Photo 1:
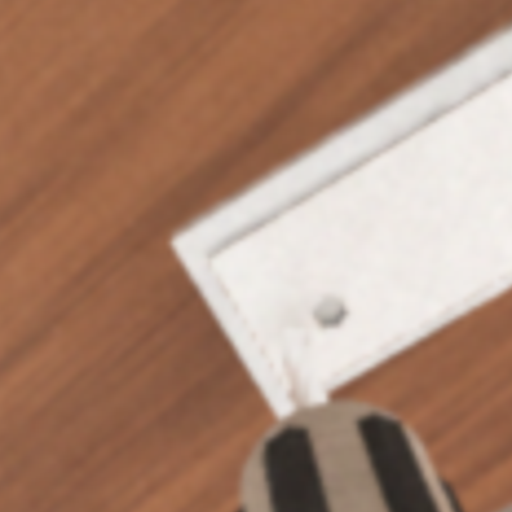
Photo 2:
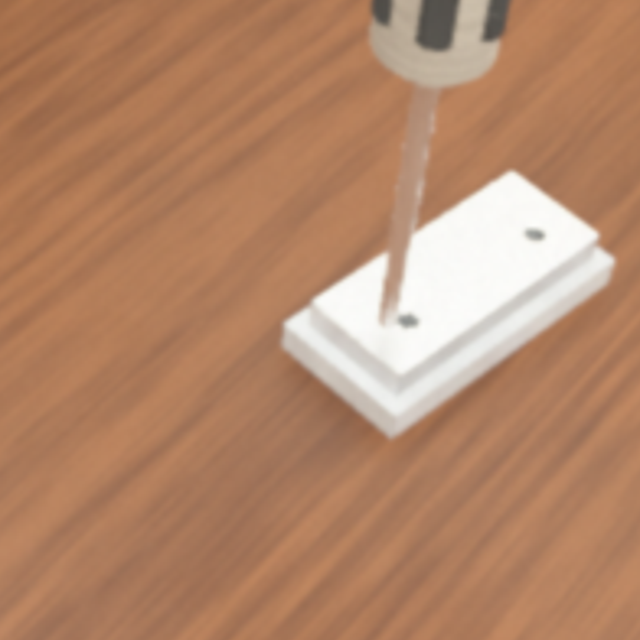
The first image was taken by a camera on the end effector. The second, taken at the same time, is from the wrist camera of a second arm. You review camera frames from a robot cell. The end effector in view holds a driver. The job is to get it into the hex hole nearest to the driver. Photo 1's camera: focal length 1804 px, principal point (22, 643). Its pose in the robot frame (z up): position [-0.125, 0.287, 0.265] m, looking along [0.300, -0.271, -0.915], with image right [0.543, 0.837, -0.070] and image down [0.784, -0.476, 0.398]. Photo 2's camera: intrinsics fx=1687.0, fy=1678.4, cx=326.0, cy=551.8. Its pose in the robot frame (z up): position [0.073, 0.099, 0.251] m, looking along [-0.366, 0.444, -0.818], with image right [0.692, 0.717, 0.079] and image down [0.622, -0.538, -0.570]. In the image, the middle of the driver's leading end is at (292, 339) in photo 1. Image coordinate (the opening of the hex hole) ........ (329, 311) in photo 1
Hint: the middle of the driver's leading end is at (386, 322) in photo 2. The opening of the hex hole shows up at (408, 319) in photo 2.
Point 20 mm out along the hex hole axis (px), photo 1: (343, 347)
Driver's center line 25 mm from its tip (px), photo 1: (306, 388)
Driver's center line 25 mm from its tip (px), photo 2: (402, 226)
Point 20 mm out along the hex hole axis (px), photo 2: (421, 244)
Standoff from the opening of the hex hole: 3.4 mm
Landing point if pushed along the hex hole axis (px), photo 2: (384, 334)
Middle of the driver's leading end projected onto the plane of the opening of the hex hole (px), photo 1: (290, 334)

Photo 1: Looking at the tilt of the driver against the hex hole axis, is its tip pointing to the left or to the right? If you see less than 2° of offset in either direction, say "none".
none

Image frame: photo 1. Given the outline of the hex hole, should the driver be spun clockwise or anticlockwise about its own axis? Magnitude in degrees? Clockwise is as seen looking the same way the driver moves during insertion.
Unclear from this view: somewhere between 13.0° clockwise and 22.0° anticlockwise. I'd look again from closer, or from another side.

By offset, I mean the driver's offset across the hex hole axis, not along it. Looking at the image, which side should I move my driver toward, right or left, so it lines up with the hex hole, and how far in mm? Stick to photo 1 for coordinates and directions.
Right, 5.2 mm

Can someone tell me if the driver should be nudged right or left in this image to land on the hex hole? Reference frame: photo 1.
It should be nudged right.

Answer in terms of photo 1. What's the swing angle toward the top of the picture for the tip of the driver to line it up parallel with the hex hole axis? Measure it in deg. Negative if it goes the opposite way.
-0.4

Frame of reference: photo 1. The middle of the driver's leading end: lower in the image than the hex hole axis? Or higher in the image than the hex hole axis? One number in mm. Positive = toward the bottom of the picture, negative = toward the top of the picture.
3.2

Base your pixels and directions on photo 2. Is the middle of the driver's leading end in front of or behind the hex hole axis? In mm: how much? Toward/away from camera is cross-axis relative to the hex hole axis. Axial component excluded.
4.8 mm in front

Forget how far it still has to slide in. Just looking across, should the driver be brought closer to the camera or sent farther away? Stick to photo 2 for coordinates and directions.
farther away
